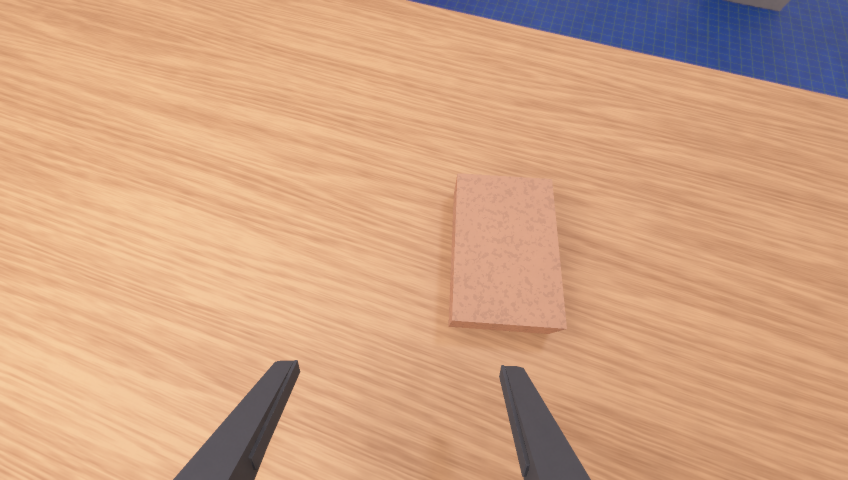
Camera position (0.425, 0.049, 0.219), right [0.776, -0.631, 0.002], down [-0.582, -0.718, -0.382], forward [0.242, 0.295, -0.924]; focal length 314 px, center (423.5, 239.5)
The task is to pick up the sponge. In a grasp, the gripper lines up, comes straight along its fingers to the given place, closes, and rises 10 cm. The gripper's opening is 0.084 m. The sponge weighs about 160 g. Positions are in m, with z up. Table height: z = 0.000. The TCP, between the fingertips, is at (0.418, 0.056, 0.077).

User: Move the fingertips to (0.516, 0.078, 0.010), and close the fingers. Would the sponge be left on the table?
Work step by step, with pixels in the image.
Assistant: Open fingertips: (437, 246) and (554, 249)
Their height above the table: 0.010 m
Way in: clear.
The fingers overlap it by 0.034 m from their tips.
Width at the pads: 0.068 m
Once gripped, the pads press on it head-on.
Weight: about 160 g
Center of mass: (501, 251)
The pads can hold that.
Answer: No.
